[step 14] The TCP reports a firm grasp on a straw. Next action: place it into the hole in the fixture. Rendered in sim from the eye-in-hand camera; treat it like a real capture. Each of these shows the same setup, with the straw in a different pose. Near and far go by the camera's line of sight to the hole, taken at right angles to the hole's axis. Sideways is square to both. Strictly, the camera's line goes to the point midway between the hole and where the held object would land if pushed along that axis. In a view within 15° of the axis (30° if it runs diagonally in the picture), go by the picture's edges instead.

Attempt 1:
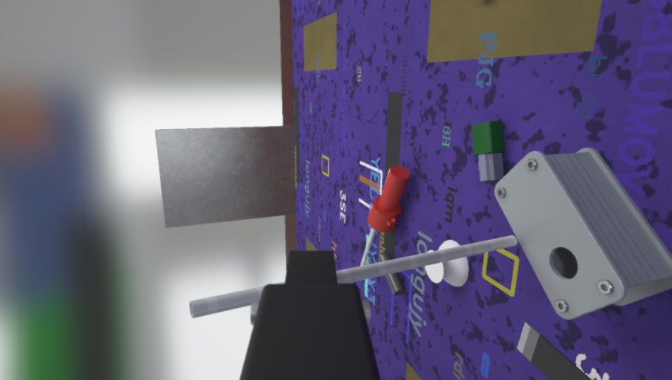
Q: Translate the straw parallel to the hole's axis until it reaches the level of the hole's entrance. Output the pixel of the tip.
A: (517, 239)

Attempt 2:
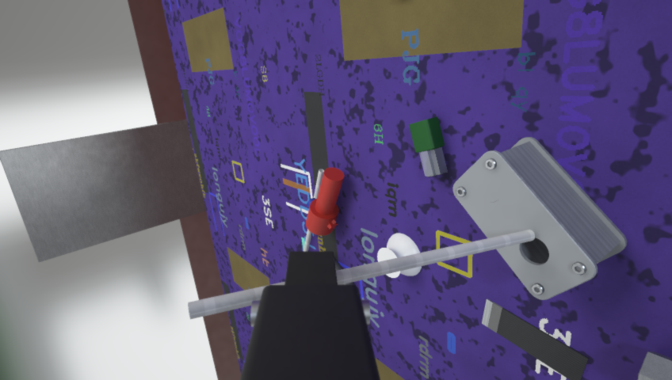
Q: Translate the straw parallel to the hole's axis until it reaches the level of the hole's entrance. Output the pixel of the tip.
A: (531, 234)

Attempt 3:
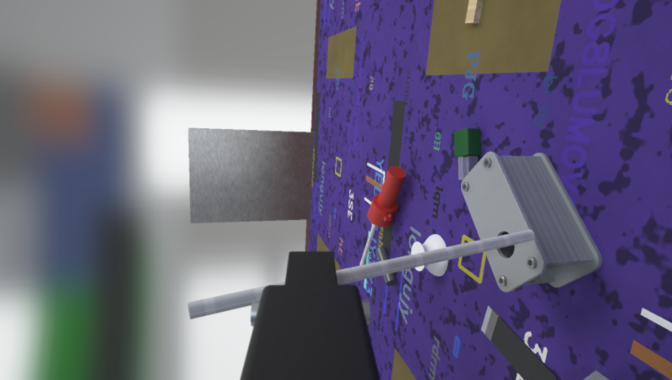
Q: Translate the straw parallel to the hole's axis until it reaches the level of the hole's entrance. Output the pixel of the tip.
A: (537, 234)

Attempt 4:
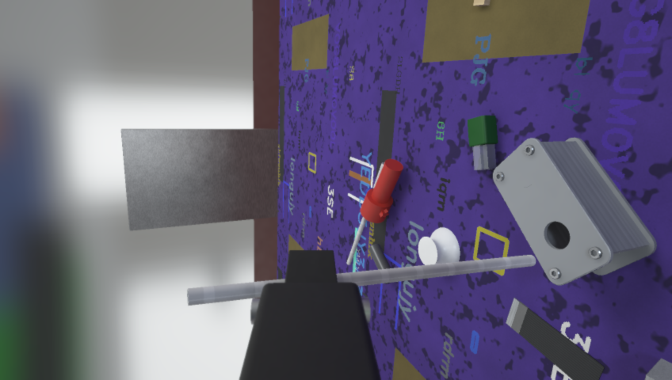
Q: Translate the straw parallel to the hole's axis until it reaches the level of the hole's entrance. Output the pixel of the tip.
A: (562, 254)

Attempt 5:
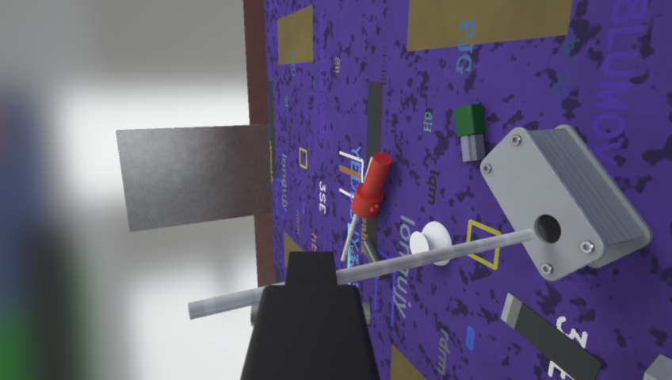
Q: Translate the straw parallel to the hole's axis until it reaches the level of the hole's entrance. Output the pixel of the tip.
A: (543, 231)
